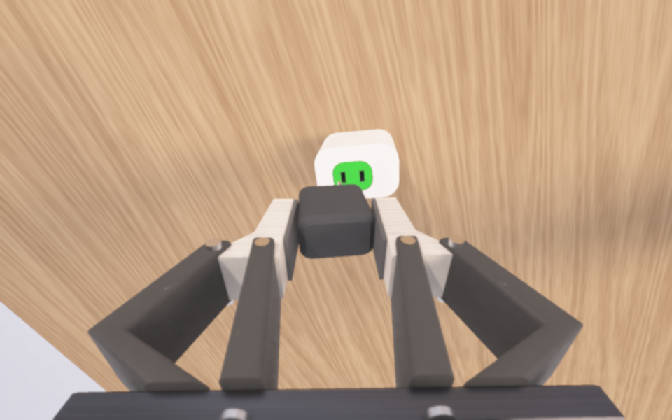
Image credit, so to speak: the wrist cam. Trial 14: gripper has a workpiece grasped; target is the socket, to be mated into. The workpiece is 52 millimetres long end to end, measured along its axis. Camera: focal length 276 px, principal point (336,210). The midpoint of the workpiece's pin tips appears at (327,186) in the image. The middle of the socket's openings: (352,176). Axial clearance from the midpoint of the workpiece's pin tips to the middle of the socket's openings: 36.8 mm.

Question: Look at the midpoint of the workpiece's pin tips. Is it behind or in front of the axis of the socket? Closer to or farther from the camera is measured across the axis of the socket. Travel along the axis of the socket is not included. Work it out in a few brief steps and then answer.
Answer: Leading end at (327,186), socket at (352,176)
Gap along the axis ≈ 36.8 mm
Pushed straight in, it lands at (334,164)
Its miss has a component of 8.0 px toward the viewer
Scale that way ≈ 1.41 px/mm
Offset = 8.0 / 1.41 = 5.7 mm
So: in front

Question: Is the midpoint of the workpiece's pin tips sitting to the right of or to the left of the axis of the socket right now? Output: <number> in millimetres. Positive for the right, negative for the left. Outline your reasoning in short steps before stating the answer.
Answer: Leading end at (327,186), socket at (352,176)
Gap along the axis ≈ 36.8 mm
Pushed straight in, it lands at (334,164)
Its miss has a component of 20.3 px to the left
Scale that way ≈ 1.49 px/mm
Offset = 20.3 / 1.49 = 13.6 mm
So: -13.6

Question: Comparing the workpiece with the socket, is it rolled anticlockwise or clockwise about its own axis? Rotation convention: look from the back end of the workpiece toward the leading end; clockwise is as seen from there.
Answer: clockwise

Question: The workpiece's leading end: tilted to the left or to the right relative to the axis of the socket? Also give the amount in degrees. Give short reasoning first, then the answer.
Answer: Leading end at (327,186)
50 mm back along its center line: (337,237)
If it were straight, that would be at (311,237)
The difference has a component of 25.3 px to the right
At about 2.56 px/mm, that's 25.3 / 2.56 = 9.9 mm
Its back end leans asin(9.9 / 50) = 11° that way, so its leading end points to the left
So: left, 11°
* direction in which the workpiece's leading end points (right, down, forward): [-0.11, -0.47, 0.87]
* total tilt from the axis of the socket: 12°
